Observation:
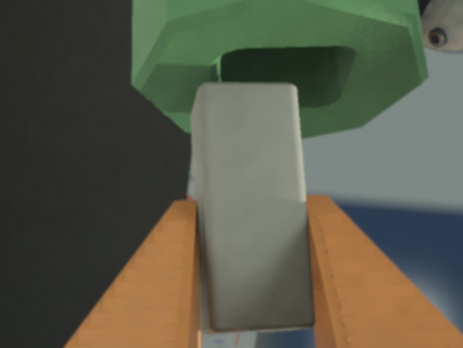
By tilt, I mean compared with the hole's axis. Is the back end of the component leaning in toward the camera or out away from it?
away

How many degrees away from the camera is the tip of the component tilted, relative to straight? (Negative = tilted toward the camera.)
-6.1°

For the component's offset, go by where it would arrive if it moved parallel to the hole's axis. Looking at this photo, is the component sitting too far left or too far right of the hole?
It's sitting too far left.

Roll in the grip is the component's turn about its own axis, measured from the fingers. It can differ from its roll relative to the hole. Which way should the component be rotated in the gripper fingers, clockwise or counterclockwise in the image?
Counterclockwise

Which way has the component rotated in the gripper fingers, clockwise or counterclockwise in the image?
Clockwise

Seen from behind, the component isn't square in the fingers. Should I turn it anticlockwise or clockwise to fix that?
anticlockwise

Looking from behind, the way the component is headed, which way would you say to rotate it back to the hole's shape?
Counterclockwise.

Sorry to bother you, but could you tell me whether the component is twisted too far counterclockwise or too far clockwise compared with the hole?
Clockwise
